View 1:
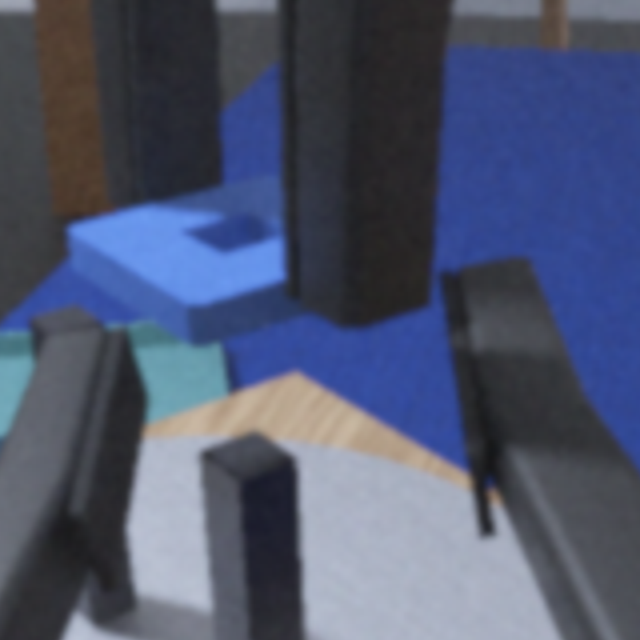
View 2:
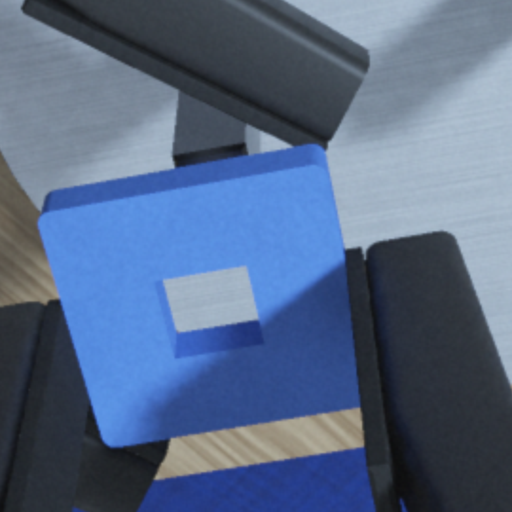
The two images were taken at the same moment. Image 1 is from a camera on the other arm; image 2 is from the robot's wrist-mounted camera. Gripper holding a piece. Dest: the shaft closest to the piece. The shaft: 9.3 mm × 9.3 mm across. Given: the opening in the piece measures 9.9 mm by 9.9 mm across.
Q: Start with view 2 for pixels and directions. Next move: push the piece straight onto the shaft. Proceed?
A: Yes. It's lined up and straight, so slide it straight on.
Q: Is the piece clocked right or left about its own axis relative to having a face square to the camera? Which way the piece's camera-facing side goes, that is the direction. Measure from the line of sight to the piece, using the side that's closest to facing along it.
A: Left
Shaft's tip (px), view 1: x=247, y=450
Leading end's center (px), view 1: x=238, y=273
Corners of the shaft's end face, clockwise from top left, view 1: x=204, y=447, x=256, y=428, x=291, y=452, x=238, y=473
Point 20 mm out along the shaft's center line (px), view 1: x=238, y=307
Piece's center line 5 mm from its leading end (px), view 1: x=235, y=234
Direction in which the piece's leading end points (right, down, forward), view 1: [0.03, 0.93, 0.36]
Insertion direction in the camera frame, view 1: [0.03, 0.93, 0.36]
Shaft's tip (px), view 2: x=216, y=184
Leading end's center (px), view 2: x=211, y=287
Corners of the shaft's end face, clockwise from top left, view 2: x=177, y=161, x=241, y=150, x=254, y=206, x=191, y=217
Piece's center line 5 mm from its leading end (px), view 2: x=209, y=311
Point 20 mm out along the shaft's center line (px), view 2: x=211, y=265
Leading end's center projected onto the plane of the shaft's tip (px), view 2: x=216, y=185
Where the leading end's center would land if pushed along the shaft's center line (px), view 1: x=248, y=450
